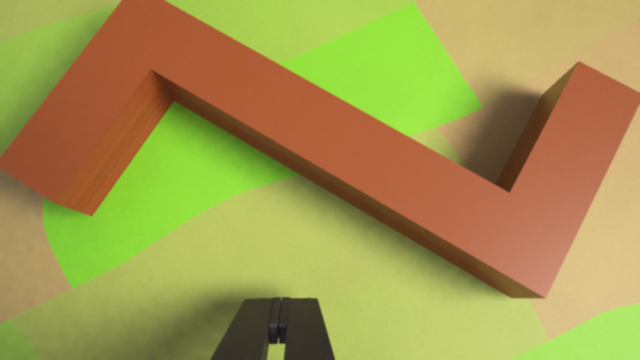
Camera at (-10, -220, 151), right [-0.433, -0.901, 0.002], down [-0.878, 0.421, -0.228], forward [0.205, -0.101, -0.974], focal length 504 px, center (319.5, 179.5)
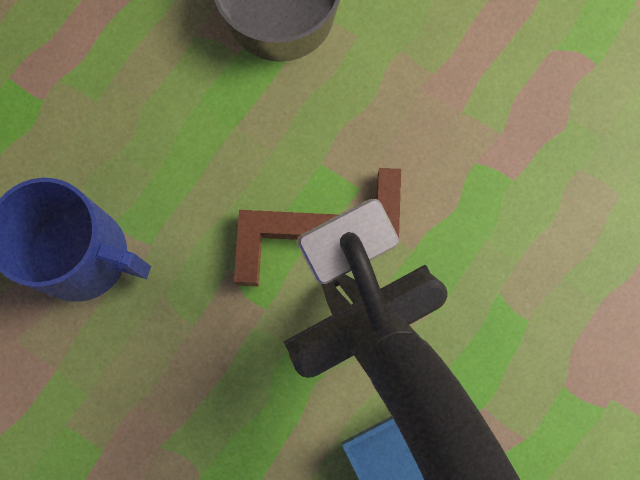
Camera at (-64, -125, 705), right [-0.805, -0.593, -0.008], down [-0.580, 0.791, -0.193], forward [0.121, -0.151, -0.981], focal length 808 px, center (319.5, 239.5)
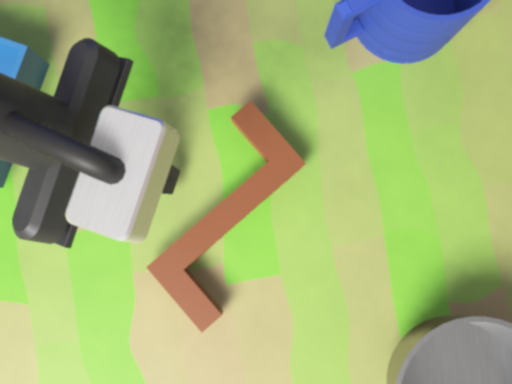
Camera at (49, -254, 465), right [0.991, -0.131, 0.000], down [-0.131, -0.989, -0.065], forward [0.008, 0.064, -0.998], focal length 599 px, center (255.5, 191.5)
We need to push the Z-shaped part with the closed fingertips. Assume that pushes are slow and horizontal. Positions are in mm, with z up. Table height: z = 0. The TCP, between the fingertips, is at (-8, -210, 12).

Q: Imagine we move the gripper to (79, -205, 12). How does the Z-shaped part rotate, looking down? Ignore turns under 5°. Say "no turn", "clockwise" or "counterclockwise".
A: clockwise

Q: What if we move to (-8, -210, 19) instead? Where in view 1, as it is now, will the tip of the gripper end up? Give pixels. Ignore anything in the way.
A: (279, 305)

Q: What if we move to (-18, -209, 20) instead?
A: (292, 346)

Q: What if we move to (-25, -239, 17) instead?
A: (411, 316)
